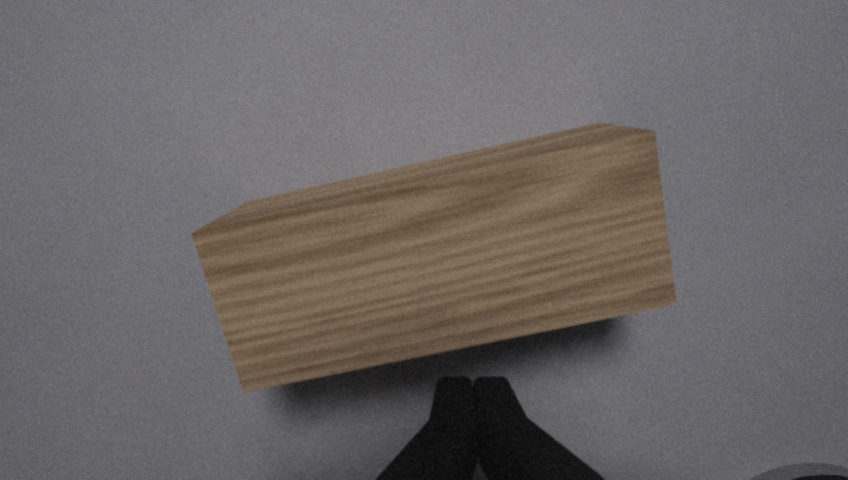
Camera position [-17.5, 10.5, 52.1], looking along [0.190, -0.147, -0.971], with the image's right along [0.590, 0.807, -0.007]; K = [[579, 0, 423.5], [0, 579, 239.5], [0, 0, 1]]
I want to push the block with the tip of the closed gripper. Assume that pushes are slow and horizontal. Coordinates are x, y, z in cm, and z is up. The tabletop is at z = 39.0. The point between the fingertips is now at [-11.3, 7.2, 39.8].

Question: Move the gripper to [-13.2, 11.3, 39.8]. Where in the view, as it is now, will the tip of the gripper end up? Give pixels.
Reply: [575, 241]

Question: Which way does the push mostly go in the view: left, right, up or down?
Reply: up

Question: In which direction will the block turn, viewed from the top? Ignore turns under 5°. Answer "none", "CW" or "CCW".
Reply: CCW

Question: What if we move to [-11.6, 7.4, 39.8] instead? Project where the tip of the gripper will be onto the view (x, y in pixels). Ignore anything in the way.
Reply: [470, 386]
